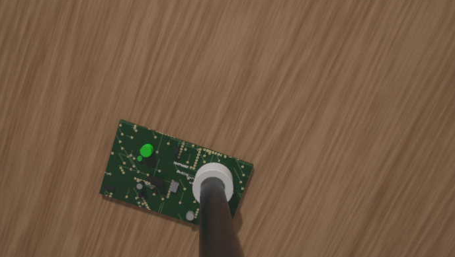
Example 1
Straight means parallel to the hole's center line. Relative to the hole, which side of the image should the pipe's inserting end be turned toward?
Right

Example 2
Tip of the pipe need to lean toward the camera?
Yes

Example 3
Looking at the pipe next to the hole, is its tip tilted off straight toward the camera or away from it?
Its tip is tilted off away from the camera.
